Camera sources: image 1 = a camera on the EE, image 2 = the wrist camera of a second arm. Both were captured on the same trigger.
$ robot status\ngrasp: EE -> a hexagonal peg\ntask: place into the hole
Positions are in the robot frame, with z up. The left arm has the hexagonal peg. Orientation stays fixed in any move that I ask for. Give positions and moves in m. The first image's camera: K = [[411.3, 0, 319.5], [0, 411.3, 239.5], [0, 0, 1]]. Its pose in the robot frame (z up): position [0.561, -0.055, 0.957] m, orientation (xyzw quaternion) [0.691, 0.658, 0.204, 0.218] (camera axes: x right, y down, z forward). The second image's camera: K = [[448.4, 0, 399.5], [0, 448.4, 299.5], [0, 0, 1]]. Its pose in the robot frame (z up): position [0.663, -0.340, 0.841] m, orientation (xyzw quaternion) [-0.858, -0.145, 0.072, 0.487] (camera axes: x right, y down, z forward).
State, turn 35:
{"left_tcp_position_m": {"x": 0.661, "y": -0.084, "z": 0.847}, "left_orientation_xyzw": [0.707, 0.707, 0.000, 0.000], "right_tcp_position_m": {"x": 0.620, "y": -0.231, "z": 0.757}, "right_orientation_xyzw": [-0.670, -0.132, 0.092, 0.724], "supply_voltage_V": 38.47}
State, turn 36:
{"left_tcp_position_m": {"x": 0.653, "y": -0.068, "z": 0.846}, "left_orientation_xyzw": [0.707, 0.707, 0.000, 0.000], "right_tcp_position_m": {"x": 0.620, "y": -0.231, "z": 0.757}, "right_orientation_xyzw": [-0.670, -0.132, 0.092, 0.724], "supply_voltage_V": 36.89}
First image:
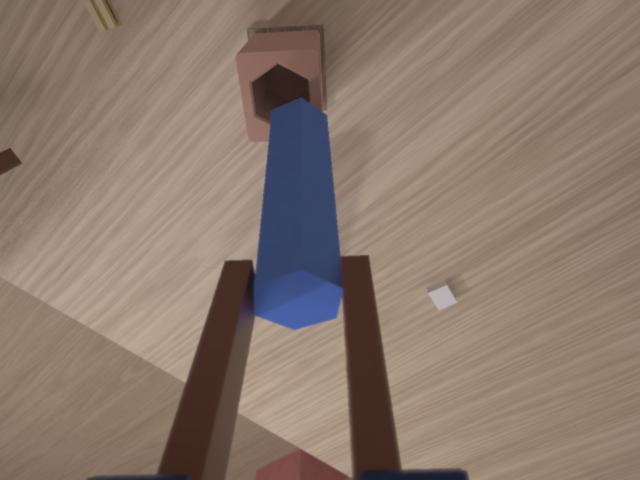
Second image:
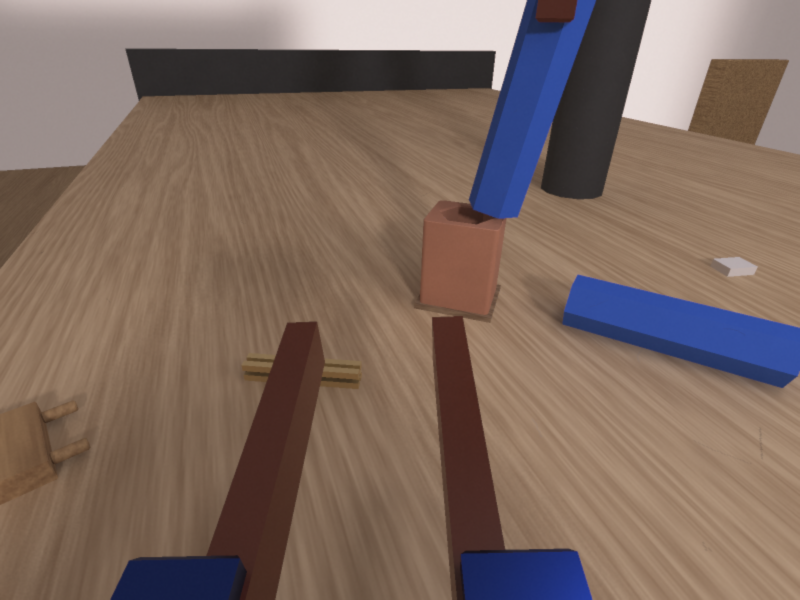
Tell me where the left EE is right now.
{"x": 0.653, "y": -0.068, "z": 0.846}
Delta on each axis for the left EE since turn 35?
{"x": -0.008, "y": 0.016, "z": -0.001}
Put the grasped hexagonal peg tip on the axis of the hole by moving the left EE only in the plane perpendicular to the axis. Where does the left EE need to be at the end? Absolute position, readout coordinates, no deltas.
{"x": 0.639, "y": -0.076, "z": 0.846}
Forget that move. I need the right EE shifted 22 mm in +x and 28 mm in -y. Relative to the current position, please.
{"x": 0.022, "y": -0.028, "z": 0.000}
